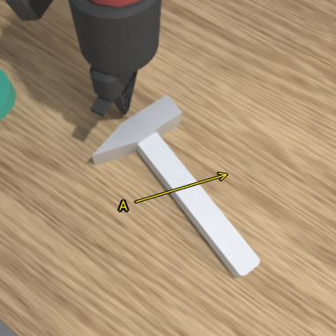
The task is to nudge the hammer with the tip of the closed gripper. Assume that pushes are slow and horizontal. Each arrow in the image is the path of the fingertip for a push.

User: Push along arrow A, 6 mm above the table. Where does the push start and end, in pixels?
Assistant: From [135, 202] to [226, 174]

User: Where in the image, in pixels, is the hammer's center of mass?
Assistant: [147, 135]

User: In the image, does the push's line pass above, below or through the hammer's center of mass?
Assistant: Below it

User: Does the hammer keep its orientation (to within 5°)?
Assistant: No.
